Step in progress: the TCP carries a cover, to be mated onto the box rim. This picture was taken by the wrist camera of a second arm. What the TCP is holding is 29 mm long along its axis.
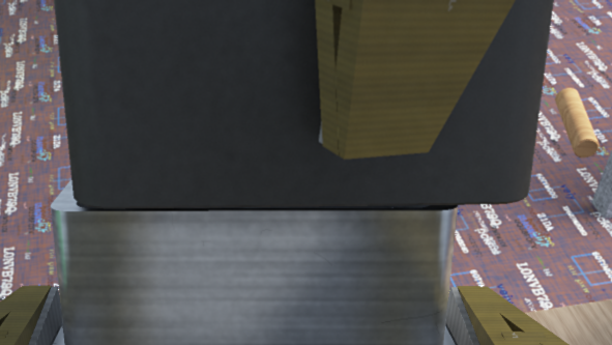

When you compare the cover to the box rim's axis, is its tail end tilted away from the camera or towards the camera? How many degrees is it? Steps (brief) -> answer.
Leading end at (295, 180)
10 mm back along its center line: (296, 86)
If it were straight, that would be at (297, 86)
The difference has a component of 0.0 px away from the camera
At about 1.57 px/mm, that's 0.0 / 1.57 = 0.0 mm
Its tail end leans asin(0.0 / 10) = 0° that way
Answer: 0°
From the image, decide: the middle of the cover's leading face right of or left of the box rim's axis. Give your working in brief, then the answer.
Leading end at (295, 180), box rim at (252, 189)
Gap along the axis ≈ 1.0 mm
Pushed straight on, it lands at (295, 189)
Its miss has a component of 42.7 px right
Scale that way ≈ 9.26 px/mm
Offset = 42.7 / 9.26 = 4.6 mm
Answer: Right
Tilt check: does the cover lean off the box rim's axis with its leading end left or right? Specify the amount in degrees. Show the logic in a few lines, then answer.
Leading end at (295, 180)
10 mm back along its center line: (296, 86)
If it were straight, that would be at (297, 86)
The difference has a component of 0.9 px left
At about 9.78 px/mm, that's 0.9 / 9.78 = 0.1 mm
Its tail end leans asin(0.1 / 10) = 1° that way, so its leading end points right
Answer: 1° right
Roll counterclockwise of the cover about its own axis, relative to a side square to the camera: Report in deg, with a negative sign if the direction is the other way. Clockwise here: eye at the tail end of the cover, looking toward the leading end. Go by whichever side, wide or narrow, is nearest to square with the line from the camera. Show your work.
Across its leading end, its midline runs from (85, 183) to (509, 177)
Square to the camera, that would run from (88, 179) to (513, 181)
So it's rolled about 3° counterclockwise
Answer: +3
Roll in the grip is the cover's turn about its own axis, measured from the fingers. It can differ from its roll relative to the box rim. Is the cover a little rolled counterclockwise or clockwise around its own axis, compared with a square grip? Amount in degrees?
25° clockwise
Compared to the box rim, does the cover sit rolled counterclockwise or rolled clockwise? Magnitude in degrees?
0°
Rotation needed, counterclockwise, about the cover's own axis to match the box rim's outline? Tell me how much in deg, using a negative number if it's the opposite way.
0
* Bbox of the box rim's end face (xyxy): [45, 170, 463, 211]
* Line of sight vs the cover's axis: 74°
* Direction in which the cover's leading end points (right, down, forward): [0.02, 0.93, 0.37]
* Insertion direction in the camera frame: [0.01, 0.93, 0.37]
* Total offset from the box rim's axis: 4.6 mm
